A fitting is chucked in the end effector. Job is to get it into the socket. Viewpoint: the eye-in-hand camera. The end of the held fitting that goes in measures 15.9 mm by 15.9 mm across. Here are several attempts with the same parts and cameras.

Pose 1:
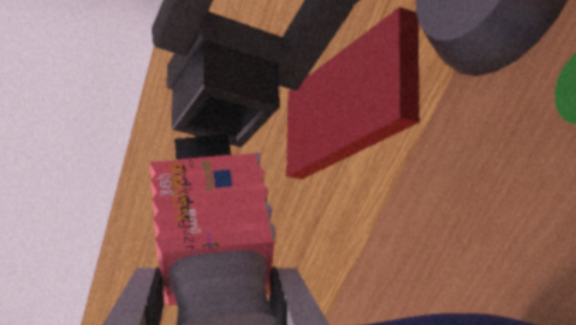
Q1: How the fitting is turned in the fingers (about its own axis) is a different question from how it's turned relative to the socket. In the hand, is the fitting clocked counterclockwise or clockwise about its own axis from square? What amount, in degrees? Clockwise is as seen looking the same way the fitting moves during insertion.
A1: Counterclockwise, 1°
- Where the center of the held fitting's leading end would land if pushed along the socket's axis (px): (202, 128)
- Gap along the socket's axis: 0.0090 m

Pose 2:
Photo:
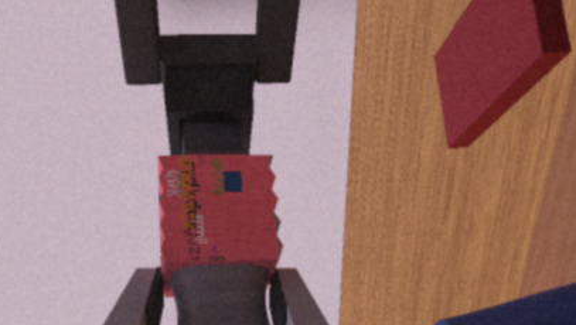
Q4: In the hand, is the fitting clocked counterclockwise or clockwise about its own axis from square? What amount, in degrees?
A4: Clockwise, 4°
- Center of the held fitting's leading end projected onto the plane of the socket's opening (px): (209, 131)
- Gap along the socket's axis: 0.0020 m

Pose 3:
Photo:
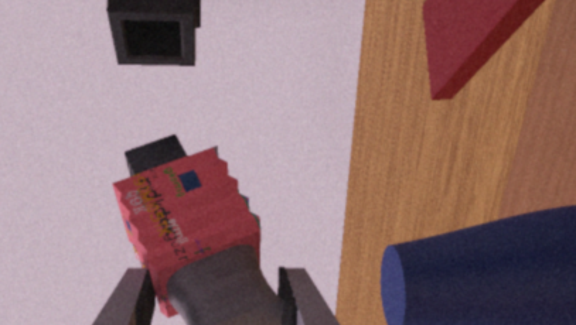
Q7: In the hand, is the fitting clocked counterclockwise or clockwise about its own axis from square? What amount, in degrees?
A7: Counterclockwise, 3°
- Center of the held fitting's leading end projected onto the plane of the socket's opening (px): (156, 62)
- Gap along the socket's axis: 0.0342 m

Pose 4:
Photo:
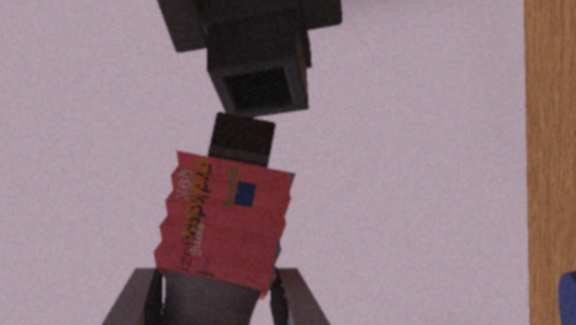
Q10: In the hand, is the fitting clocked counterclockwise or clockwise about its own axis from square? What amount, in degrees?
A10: Counterclockwise, 1°
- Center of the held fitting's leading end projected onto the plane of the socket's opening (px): (245, 87)
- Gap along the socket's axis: 0.0134 m
